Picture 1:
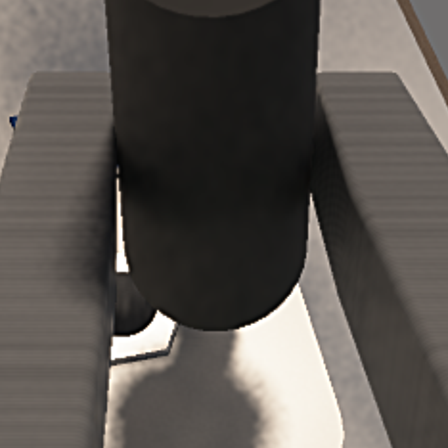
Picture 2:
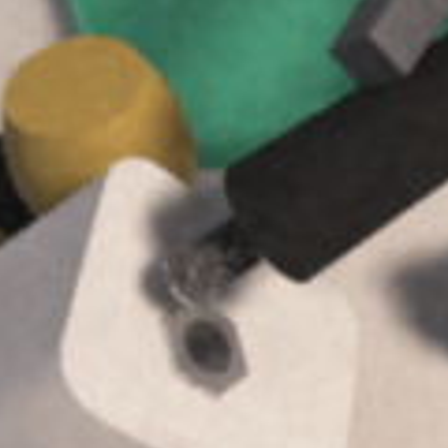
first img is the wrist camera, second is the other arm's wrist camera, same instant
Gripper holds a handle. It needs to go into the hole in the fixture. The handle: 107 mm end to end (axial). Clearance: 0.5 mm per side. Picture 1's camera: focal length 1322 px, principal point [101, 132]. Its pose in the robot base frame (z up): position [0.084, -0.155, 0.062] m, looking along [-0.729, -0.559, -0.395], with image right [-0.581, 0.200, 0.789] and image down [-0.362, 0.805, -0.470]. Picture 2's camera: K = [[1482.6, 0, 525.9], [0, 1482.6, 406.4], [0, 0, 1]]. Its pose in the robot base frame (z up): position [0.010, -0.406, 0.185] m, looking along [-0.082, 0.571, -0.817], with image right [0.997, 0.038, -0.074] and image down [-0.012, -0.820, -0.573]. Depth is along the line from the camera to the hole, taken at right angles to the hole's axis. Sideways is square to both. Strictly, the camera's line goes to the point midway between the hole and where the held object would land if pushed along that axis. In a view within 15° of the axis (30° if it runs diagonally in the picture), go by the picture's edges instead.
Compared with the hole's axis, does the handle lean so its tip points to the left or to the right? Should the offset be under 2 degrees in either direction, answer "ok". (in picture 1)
right

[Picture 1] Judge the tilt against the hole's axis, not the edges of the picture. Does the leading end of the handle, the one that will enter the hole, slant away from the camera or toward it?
away

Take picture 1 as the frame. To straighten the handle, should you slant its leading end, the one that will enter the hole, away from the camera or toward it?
toward

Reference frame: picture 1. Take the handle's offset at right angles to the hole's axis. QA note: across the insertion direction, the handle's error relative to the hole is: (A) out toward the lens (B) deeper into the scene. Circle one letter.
B

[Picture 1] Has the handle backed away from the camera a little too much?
Yes
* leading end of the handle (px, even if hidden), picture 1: [215, 277]
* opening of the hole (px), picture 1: [121, 303]
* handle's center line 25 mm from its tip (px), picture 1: [214, 231]
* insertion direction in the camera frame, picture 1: [0.00, 0.57, 0.82]
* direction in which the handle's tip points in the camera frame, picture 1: [0.08, 0.33, 0.94]
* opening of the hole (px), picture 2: [208, 346]
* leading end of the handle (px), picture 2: [180, 282]
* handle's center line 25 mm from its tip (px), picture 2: [290, 209]
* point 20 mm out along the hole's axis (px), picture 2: [281, 304]
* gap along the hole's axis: 8 mm
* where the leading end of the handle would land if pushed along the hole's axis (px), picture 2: [152, 299]
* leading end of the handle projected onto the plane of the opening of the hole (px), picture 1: [211, 302]

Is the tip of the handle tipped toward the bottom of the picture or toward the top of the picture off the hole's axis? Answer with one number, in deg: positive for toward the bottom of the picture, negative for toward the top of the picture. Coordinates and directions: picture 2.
1.8
